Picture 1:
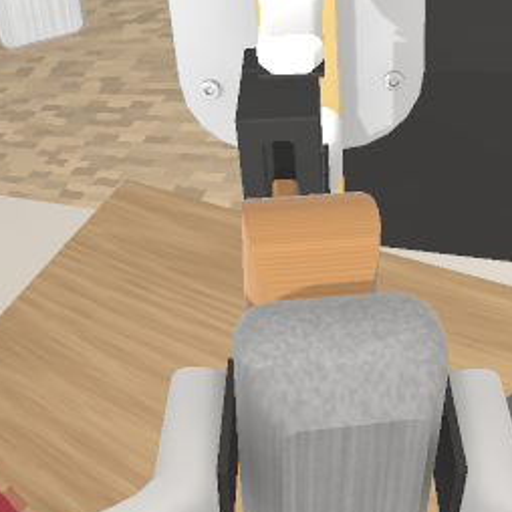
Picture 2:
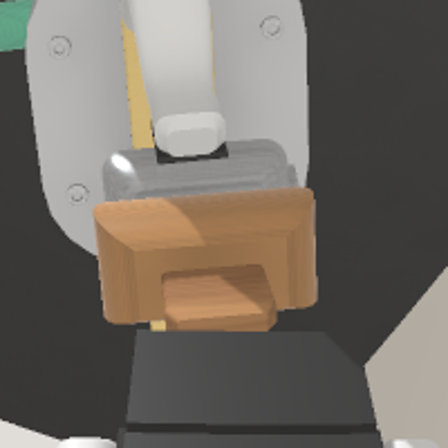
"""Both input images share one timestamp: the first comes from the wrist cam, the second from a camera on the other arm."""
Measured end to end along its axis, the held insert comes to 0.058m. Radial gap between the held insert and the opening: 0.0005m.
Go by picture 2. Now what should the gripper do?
Tilt the held insert's back end 5 degrees to the right and 8 degrees nearer to the camera, pivoting on its leading end. Turn it 4 degrees anticlockwise, as seen from its back end. Shift the held insert 2.4 mm to the right. Then slide it straight in.

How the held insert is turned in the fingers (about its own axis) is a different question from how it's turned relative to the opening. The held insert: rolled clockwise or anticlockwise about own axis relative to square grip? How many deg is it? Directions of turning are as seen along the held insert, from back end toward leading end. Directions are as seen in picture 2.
0 degrees
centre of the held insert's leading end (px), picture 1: (282, 210)
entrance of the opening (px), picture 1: (282, 181)
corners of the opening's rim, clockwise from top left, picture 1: (265, 143), (293, 142), (298, 217), (272, 218)
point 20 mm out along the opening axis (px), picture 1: (279, 257)
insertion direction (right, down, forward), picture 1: [-0.02, -0.55, 0.83]
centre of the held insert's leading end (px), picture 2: (223, 327)
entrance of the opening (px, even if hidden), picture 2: (245, 379)
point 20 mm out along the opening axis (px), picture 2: (240, 289)
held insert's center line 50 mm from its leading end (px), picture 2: (196, 206)
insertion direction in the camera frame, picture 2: [0.01, 0.44, -0.90]
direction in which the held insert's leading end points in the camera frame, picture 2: [0.09, 0.30, -0.95]
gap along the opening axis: 11.5 mm
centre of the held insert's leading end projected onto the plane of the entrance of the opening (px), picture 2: (224, 381)
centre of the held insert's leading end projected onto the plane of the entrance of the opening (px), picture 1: (283, 170)
